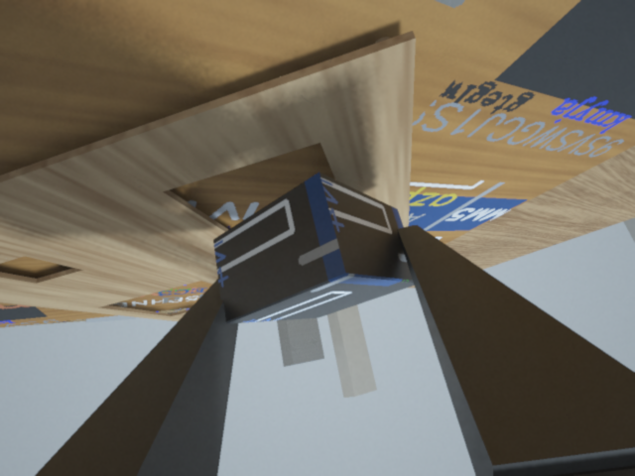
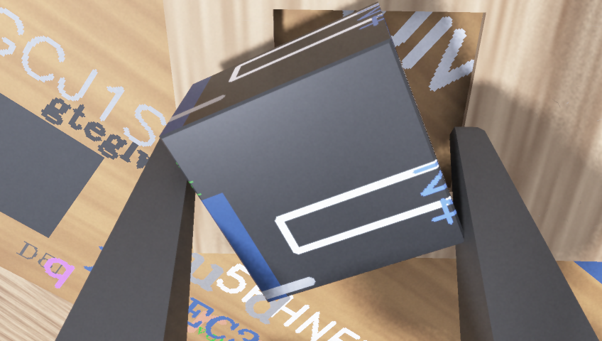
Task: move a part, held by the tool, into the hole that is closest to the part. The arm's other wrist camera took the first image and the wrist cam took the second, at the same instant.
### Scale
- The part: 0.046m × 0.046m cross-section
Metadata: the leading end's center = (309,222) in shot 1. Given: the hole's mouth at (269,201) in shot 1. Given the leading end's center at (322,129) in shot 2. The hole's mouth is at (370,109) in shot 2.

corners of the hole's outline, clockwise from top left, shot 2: (273,9), (486,12), (452,191), (276,188)
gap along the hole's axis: 12.2 mm
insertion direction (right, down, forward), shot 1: [-0.19, -0.92, 0.34]
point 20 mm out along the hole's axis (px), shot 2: (379,144)
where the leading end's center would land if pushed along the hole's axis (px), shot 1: (303,191)
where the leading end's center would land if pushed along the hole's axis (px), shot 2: (321,109)
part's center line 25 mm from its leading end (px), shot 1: (325,292)
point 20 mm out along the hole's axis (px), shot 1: (277,253)

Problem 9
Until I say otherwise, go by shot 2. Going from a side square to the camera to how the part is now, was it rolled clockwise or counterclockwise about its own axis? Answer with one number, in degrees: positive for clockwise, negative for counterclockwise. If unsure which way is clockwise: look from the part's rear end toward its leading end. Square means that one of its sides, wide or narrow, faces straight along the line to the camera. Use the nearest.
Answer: -26
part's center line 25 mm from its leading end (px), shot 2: (319,183)

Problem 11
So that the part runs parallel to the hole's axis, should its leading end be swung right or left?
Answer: left

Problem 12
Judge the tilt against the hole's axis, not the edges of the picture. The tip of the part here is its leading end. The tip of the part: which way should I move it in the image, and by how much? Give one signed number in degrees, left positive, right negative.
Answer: 2°

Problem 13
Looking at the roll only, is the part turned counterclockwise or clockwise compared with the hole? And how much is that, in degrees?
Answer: counterclockwise, 25°

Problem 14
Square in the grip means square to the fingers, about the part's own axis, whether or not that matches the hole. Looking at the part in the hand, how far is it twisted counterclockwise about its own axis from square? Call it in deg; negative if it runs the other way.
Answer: 25

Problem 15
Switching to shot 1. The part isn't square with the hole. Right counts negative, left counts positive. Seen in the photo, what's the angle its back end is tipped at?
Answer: -2°

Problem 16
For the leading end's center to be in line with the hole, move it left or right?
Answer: left

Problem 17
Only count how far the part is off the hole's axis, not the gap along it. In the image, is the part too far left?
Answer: No
